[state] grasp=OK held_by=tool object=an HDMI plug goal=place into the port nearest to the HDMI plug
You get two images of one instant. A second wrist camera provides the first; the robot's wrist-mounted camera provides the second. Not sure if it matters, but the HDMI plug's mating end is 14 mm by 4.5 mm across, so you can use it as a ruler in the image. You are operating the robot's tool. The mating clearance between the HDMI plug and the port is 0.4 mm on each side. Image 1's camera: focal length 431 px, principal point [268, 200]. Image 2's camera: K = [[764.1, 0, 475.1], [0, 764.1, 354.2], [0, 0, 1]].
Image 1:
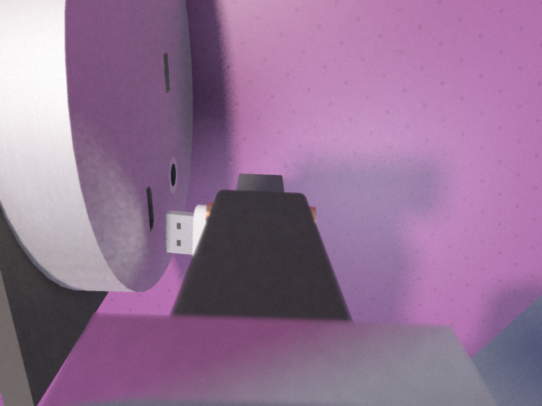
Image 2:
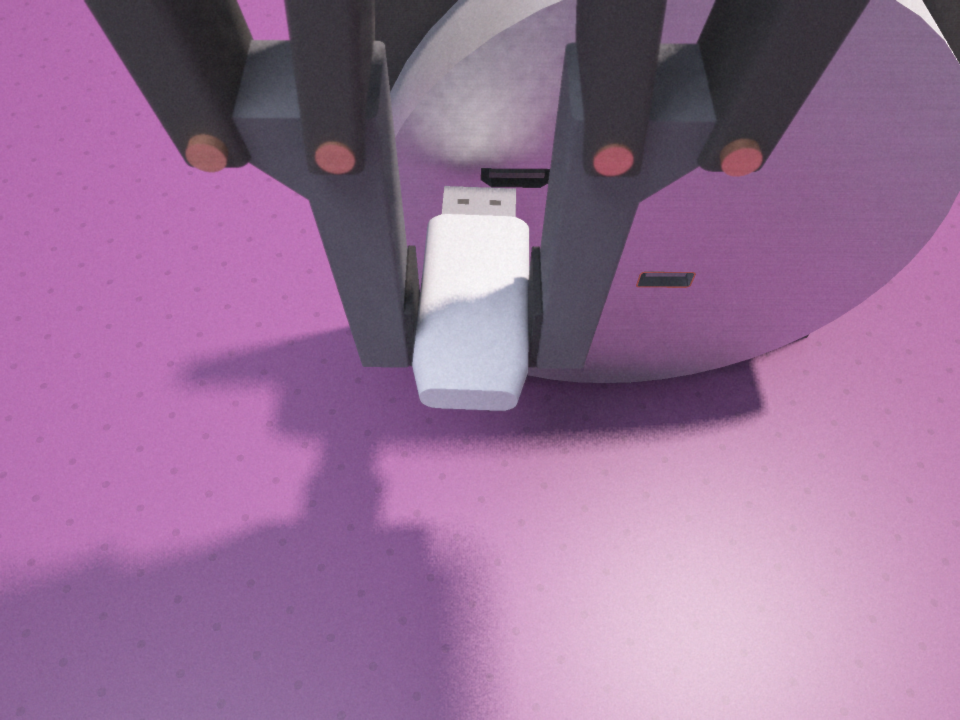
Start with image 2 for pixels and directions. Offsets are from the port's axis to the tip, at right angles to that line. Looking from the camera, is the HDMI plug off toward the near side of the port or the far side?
Near side
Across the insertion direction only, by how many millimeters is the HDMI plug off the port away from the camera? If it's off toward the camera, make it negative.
-1 mm
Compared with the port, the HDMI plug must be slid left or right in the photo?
Right
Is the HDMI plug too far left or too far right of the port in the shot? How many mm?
Left, 8 mm
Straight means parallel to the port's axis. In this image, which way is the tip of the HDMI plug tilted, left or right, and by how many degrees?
Right, 4 degrees
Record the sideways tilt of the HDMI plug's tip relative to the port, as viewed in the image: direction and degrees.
Right, 4°
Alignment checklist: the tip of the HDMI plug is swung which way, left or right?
right
